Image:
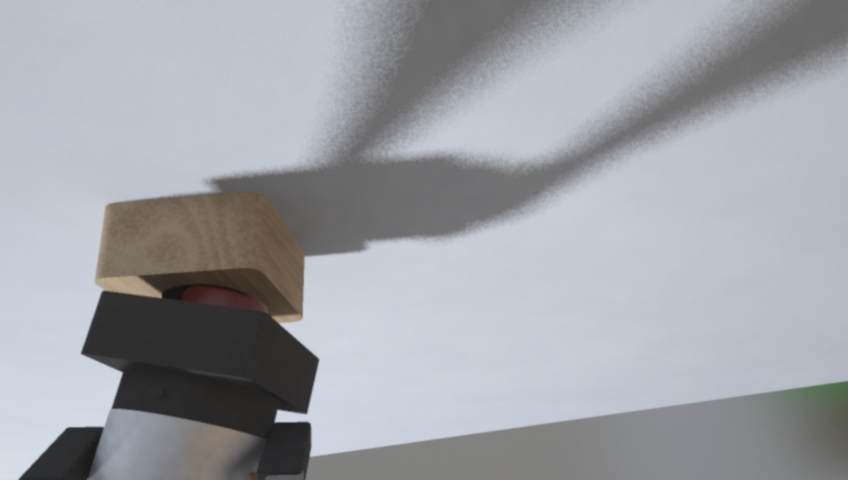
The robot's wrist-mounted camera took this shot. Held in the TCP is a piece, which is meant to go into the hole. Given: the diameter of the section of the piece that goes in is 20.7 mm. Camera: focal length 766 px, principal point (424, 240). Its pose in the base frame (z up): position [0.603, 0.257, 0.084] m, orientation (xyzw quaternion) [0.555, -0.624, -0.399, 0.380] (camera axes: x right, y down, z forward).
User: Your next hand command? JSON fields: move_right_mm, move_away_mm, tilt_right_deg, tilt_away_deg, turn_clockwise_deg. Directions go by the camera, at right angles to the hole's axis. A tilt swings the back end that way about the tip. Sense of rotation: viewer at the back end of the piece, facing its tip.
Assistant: {"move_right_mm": -5.0, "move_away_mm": 6.4, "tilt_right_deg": 11, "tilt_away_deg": -5, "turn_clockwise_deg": 0}
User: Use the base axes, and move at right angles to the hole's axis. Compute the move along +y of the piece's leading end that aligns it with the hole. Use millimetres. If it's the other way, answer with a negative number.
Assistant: 6.9
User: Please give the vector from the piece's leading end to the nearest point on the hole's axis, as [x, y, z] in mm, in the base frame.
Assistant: [-4.2, 6.9, 0.0]
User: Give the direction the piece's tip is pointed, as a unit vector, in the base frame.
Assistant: [0.02, -0.21, -0.98]
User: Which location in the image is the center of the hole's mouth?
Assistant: (206, 298)
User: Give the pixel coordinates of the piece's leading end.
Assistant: (227, 299)
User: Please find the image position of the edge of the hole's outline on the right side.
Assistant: (250, 301)
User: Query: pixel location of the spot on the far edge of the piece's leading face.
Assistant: (226, 309)
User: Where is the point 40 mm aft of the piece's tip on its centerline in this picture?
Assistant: (181, 466)
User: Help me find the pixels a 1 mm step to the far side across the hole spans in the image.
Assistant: 1.3
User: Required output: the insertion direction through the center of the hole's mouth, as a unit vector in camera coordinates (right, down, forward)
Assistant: [-0.03, -0.92, 0.39]
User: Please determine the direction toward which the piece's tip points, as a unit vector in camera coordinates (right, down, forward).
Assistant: [0.17, -0.92, 0.35]
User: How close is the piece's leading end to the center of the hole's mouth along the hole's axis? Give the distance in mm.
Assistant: 2.2 mm
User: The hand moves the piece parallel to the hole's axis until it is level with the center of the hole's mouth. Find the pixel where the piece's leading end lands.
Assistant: (227, 291)
